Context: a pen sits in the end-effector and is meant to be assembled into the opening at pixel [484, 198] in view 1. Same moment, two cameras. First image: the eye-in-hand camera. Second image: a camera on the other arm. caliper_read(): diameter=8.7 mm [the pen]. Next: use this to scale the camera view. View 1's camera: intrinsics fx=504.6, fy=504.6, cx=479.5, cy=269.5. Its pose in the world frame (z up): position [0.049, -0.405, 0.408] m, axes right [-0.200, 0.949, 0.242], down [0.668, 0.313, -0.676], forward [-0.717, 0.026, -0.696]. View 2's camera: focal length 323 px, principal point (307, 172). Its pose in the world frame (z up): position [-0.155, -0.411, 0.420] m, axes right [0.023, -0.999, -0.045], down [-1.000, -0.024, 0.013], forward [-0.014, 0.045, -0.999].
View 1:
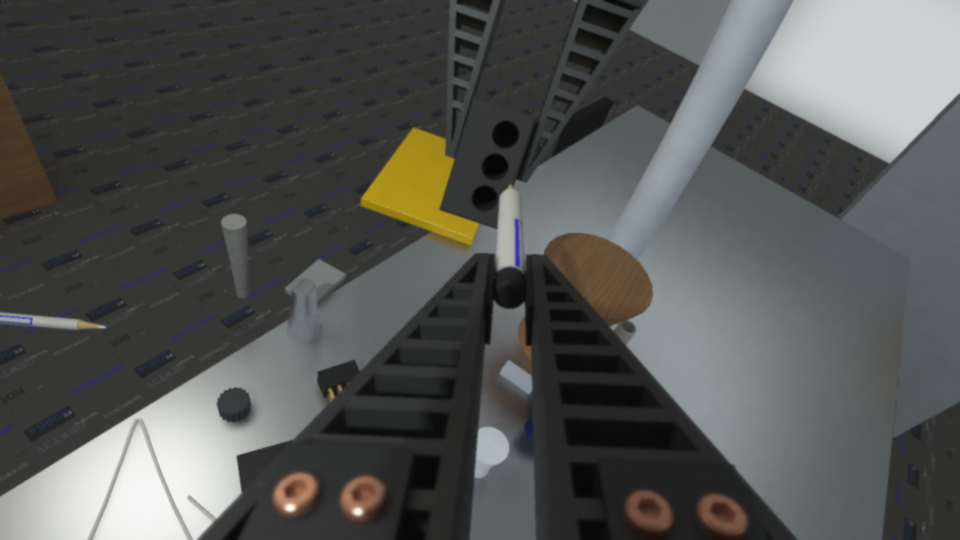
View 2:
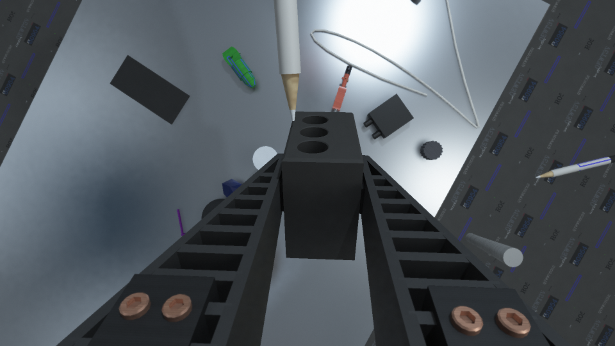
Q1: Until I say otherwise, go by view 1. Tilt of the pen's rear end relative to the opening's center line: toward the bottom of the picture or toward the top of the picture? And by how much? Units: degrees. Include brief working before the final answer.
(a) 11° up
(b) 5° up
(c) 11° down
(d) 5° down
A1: Leading end at (510, 185)
50 mm back along its center line: (510, 227)
If it were straight, that would be at (510, 200)
The difference has a component of 28.0 px toward the bottom of the picture
At about 2.91 px/mm, that's 28.0 / 2.91 = 9.6 mm
Its rear end leans asin(9.6 / 50) = 11° that way, so its leading end points toward the top of the picture
=> c
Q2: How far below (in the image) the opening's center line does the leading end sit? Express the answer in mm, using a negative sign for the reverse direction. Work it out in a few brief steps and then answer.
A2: Leading end at (510, 185), opening at (484, 198)
Gap along the axis ≈ 2.5 mm
Pushed straight in, it lands at (510, 185)
Its miss has a component of 13.8 px toward the top of the picture
Scale that way ≈ 2.28 px/mm
Offset = 13.8 / 2.28 = 6.1 mm
=> -6.1
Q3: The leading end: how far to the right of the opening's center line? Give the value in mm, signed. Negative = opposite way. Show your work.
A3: Leading end at (510, 185), opening at (484, 198)
Gap along the axis ≈ 2.5 mm
Pushed straight in, it lands at (510, 185)
Its miss has a component of 25.7 px right
Scale that way ≈ 2.27 px/mm
Offset = 25.7 / 2.27 = 11.3 mm
=> 11.3
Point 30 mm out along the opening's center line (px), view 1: (480, 208)
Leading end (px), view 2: (293, 121)
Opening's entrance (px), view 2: (315, 119)
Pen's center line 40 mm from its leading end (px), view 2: (286, 16)
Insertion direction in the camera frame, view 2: [0.00, 0.87, 0.49]
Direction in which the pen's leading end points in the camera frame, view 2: [0.05, 0.95, 0.32]
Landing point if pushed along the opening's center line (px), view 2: (293, 126)
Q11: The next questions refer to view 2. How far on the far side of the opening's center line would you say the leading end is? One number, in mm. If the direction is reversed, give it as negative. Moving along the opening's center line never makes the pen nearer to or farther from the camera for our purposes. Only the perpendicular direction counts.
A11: -8.7
